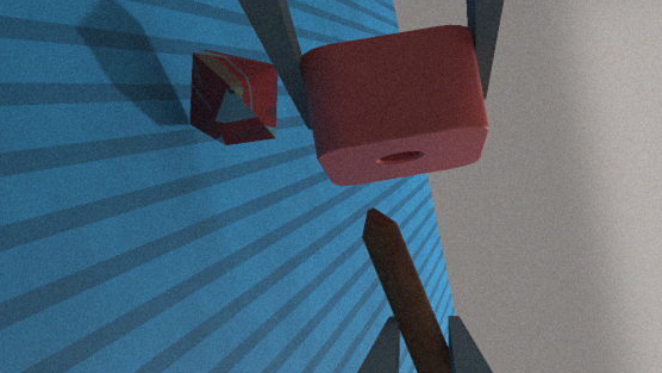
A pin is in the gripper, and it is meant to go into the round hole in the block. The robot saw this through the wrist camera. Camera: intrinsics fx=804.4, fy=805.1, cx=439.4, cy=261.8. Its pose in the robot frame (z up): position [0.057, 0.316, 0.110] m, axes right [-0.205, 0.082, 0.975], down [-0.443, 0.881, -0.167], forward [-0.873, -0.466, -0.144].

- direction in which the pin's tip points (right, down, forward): [-0.38, -0.92, 0.07]
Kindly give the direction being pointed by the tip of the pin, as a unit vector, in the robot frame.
[0.43, -0.88, -0.23]
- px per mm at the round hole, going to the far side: 1.1
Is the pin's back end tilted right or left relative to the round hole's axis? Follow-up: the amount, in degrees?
12° right
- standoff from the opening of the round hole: 9.0 mm
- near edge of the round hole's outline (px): [400, 153]
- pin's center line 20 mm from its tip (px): [407, 298]
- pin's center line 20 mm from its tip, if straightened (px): [387, 304]
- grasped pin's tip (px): [371, 209]
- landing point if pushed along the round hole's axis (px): [363, 167]
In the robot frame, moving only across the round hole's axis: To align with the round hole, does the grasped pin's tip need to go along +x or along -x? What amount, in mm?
1.1 mm +x
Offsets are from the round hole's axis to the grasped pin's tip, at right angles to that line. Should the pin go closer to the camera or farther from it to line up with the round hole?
Closer
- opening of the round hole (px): [400, 158]
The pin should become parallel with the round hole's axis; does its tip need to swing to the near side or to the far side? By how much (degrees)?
0°
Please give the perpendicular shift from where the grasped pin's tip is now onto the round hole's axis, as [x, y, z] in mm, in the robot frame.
[1.1, 0.3, 8.1]
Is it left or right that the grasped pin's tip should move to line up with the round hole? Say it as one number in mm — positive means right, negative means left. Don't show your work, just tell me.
7.7
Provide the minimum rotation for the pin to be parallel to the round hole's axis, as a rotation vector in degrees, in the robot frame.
[-11, -5, -2]
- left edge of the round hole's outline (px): [379, 161]
